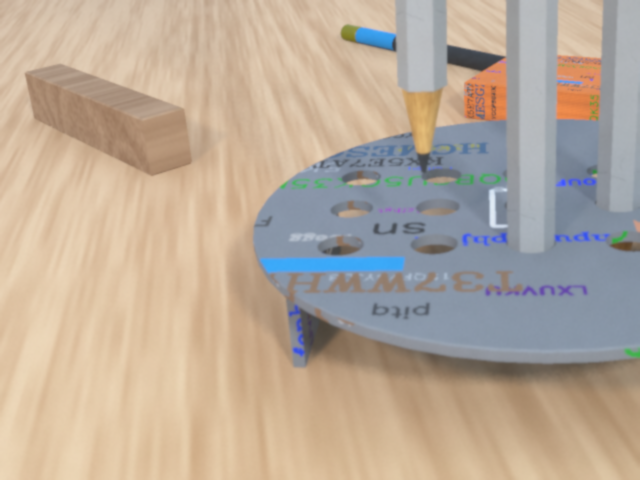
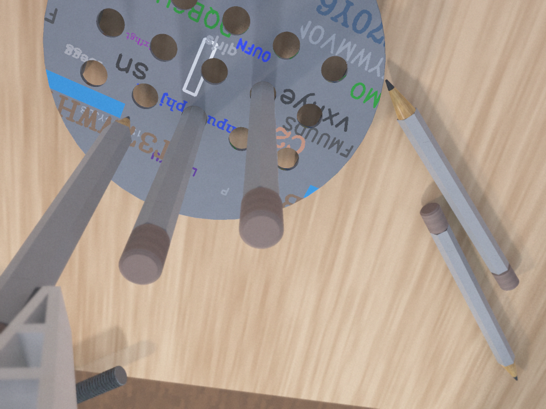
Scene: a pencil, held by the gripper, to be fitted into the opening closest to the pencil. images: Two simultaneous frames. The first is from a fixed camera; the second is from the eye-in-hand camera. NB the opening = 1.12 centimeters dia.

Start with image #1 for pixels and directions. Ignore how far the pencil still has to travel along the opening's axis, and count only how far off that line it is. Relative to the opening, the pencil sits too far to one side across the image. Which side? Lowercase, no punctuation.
left

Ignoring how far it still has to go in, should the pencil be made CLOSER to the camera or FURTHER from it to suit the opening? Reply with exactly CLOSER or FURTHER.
FURTHER

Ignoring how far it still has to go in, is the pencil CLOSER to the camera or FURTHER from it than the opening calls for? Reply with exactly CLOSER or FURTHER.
CLOSER
